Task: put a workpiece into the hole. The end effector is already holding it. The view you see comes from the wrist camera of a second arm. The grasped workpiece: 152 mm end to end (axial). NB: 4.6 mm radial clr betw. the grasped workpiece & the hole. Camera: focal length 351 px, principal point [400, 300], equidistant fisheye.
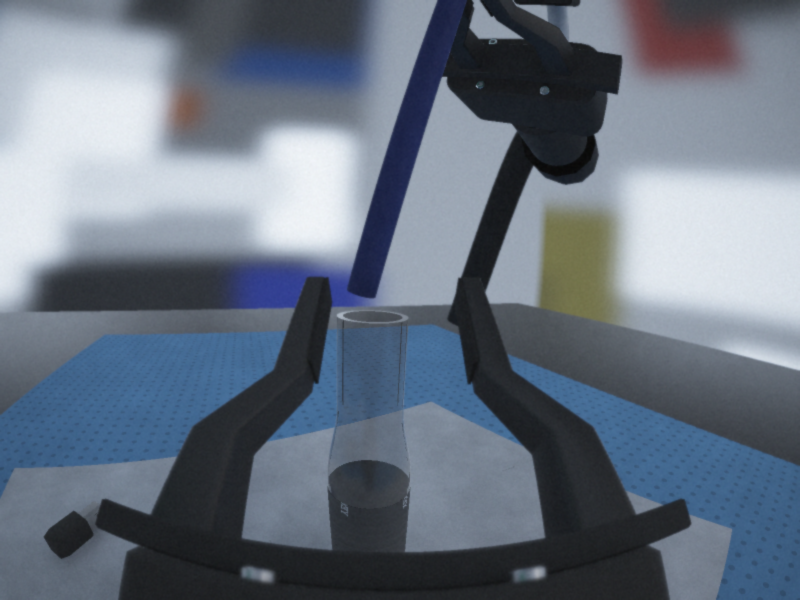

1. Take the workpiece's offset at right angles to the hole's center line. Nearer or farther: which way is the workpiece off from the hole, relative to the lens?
Farther
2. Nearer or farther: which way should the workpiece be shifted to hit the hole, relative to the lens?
Nearer
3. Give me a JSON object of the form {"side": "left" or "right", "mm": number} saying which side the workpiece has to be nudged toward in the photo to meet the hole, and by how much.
{"side": "right", "mm": 3.9}
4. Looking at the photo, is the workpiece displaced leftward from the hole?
Yes
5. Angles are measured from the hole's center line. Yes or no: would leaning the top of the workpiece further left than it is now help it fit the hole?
yes
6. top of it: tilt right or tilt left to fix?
left
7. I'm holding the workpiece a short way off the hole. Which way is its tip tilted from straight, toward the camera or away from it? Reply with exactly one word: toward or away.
away
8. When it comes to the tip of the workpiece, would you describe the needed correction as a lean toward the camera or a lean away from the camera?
Toward
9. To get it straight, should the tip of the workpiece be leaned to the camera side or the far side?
Lean it 6° to the camera side.
